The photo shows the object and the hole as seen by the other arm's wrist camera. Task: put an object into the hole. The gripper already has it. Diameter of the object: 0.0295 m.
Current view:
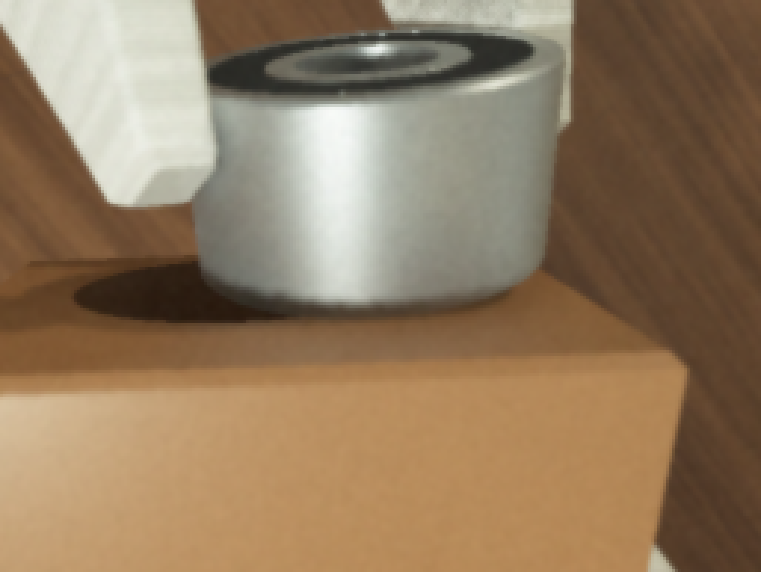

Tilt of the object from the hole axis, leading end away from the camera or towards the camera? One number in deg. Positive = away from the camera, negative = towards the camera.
+10
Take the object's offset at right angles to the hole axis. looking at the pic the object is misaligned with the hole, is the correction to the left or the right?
to the left
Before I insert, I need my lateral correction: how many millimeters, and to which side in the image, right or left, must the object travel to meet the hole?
11.4 mm, left
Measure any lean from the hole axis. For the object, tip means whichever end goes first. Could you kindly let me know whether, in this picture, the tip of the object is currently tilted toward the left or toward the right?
The tip is tilted toward the right.
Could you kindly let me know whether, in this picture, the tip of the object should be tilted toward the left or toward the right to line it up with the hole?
The tip should be tilted toward the left.
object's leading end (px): (369, 250)
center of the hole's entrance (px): (240, 285)
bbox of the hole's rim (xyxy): [73, 257, 406, 323]
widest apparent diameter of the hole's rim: 334 px
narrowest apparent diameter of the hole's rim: 64 px
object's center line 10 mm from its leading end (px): (367, 123)
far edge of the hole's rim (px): (248, 257)
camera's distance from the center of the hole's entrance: 8.5 cm
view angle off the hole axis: 80°
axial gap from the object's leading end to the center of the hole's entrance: 2.7 mm
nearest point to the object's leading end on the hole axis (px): (238, 253)
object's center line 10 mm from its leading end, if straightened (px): (371, 120)
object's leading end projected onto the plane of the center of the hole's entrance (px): (368, 283)
